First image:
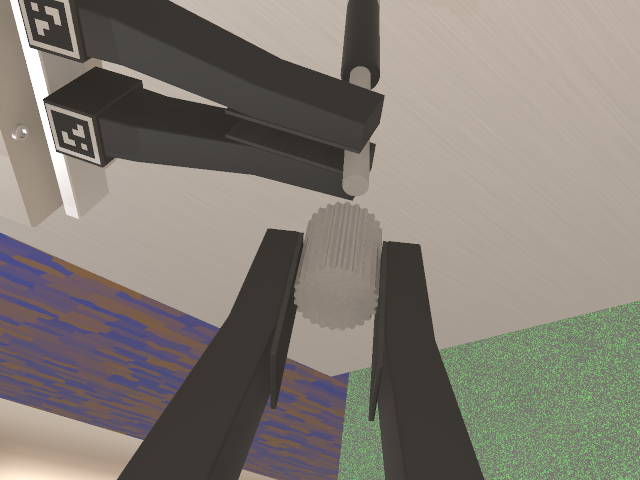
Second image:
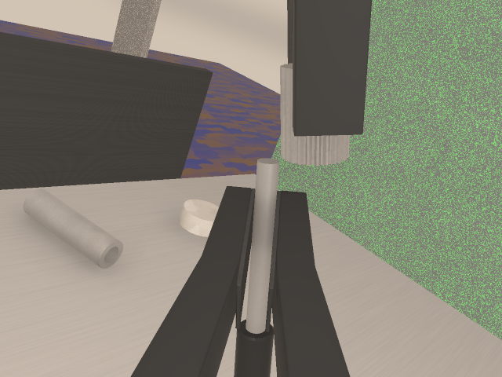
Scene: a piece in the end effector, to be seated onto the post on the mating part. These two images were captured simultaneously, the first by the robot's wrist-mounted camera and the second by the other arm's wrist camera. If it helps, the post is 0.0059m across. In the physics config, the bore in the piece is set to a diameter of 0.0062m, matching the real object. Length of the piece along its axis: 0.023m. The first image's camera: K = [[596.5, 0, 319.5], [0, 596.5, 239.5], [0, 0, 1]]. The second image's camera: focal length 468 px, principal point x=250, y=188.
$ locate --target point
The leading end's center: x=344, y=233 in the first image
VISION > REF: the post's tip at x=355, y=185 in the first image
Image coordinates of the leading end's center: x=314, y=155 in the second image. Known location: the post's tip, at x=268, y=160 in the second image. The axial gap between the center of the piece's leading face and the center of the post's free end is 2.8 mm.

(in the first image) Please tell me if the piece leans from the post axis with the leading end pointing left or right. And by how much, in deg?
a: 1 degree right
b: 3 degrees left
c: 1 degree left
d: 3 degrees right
d
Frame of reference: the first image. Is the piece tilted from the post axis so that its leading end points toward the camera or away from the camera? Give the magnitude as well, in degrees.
Away, 6 degrees
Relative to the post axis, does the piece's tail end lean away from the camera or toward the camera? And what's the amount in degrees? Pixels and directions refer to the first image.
Toward, 6 degrees
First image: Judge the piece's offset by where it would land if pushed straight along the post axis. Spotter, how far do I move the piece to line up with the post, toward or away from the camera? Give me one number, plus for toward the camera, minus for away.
+11.8 mm
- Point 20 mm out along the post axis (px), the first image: x=353, y=247
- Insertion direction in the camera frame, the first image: [0.07, -0.67, 0.74]
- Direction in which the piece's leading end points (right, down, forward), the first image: [0.11, -0.60, 0.80]
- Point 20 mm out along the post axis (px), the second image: x=274, y=84
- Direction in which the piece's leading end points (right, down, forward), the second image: [0.03, 0.93, 0.36]
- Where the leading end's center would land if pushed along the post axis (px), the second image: x=313, y=165
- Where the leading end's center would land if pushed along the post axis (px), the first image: x=344, y=225
